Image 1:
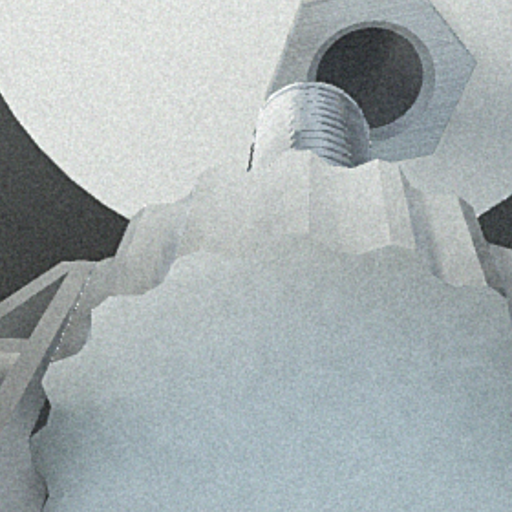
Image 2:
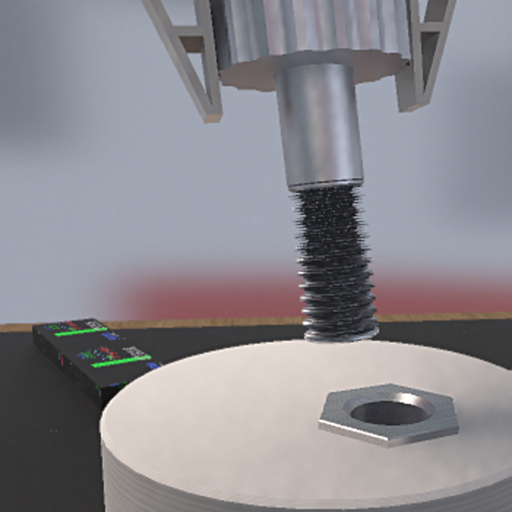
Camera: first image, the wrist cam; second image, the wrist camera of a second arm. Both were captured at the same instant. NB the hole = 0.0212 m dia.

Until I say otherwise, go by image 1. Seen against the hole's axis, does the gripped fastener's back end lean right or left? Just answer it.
left
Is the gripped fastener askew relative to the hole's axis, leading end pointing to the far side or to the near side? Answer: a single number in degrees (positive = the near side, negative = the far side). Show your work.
Leading end at (311,134)
50 mm back along its center line: (309,285)
If it were straight, that would be at (351,312)
The difference has a component of 35.9 px to the near side
At about 6.7 px/mm, that's 35.9 / 6.7 = 5.4 mm
Its back end leans asin(5.4 / 50) = 6° that way, so its leading end points to the far side
Final answer: -6
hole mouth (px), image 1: (371,83)
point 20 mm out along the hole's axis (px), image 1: (389,127)
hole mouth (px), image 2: (389,407)
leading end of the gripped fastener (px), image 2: (342,336)
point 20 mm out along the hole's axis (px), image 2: (391,336)
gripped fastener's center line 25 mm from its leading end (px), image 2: (332,240)
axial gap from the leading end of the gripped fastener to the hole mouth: 21.0 mm
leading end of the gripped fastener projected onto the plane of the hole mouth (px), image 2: (341,412)
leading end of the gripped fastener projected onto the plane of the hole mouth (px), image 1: (300,87)
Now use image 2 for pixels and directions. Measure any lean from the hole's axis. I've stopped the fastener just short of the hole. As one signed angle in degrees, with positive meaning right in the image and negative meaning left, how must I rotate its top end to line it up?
7°
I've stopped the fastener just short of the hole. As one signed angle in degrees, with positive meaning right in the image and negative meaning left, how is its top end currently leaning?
-7°
